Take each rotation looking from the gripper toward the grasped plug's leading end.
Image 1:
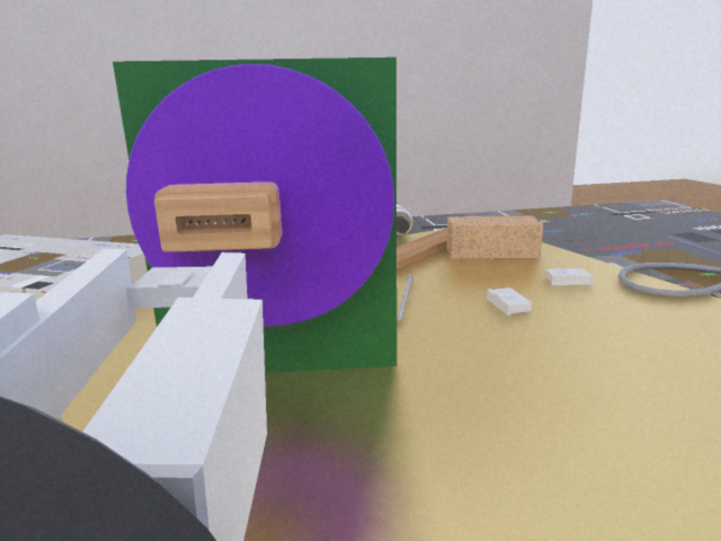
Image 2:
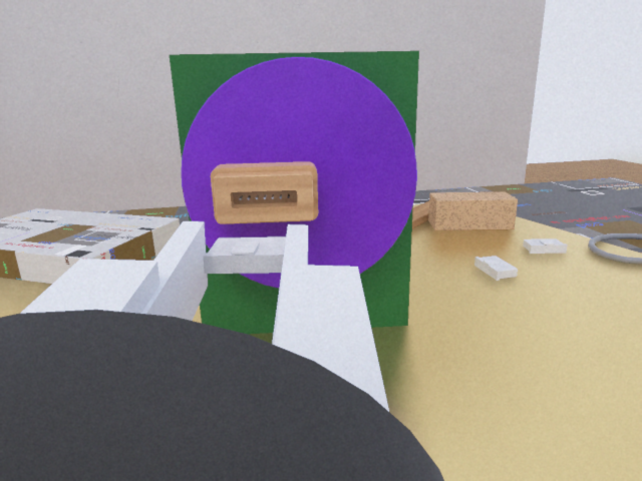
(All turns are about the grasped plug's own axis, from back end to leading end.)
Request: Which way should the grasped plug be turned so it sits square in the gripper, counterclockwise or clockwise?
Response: Clockwise
